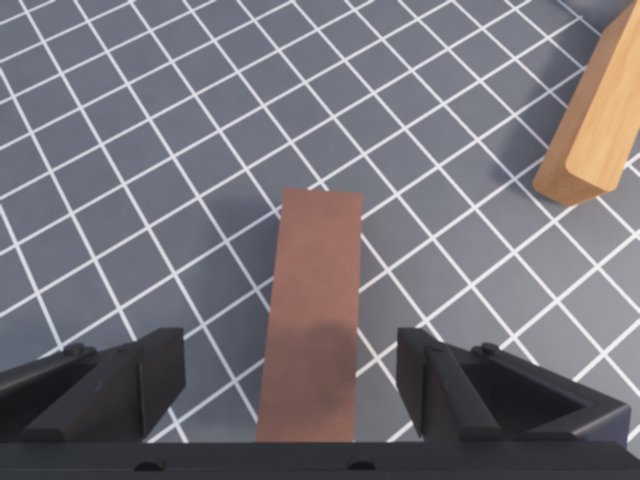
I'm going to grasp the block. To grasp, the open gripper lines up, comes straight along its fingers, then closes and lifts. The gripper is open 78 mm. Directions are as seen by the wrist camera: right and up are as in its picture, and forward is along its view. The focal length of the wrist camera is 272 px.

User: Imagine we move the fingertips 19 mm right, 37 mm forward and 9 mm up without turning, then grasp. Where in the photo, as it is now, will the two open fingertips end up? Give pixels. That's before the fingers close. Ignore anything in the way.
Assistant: (258, 306) and (412, 306)

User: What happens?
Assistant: It's held firmly, and lifts cleanly.
